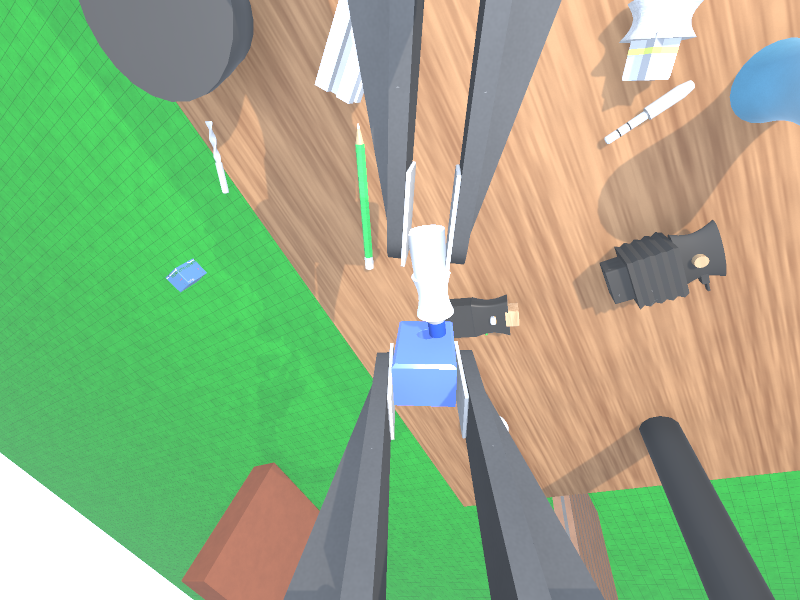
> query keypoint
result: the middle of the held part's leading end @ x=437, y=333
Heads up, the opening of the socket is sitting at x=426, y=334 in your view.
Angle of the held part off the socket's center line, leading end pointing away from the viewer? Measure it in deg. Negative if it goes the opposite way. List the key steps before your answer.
Leading end at x=437, y=333
30 mm back along its center line: x=428, y=255
If it were straight, that would be at x=438, y=253
The difference has a component of 1.3 px toward the viewer
At about 0.95 px/mm, that's 1.3 / 0.95 = 1.4 mm
Its tail end leans asin(1.4 / 30) = 3° that way, so its leading end points away from the viewer
Final answer: 3
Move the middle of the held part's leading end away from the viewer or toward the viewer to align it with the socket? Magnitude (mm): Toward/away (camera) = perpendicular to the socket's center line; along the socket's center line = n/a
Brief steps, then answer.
Leading end at x=437, y=333, socket at x=426, y=334
Gap along the axis ≈ 0.9 mm
Pushed straight in, it lands at x=437, y=335
Its miss has a component of 1.3 px toward the viewer
Scale that way ≈ 1.4 px/mm
Offset = 1.3 / 1.4 = 0.9 mm
Final answer: 0.9 mm away
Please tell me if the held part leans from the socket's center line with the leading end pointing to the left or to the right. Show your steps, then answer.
Leading end at x=437, y=333
30 mm back along its center line: x=428, y=255
If it were straight, that would be at x=438, y=253
The difference has a component of 9.8 px to the left
At about 3.1 px/mm, that's 9.8 / 3.1 = 3.2 mm
Its tail end leans asin(3.2 / 30) = 6° that way, so its leading end points to the right
Final answer: Right
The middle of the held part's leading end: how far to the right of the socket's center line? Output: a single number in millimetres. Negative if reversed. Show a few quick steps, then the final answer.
Leading end at x=437, y=333, socket at x=426, y=334
Gap along the axis ≈ 0.9 mm
Pushed straight in, it lands at x=437, y=335
Its miss has a component of 11.5 px to the right
Scale that way ≈ 2.77 px/mm
Offset = 11.5 / 2.77 = 4.2 mm
Final answer: 4.2
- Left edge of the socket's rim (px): x=417, y=334
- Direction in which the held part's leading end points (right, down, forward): [0.14, 0.88, 0.45]
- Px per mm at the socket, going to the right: 2.8
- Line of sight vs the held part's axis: 57°
